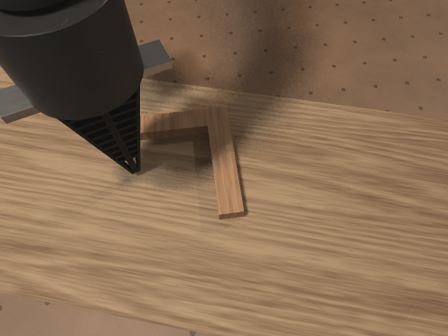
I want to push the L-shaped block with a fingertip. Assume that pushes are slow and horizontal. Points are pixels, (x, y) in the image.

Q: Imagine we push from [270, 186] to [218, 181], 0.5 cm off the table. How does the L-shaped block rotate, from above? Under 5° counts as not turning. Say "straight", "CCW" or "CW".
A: CW
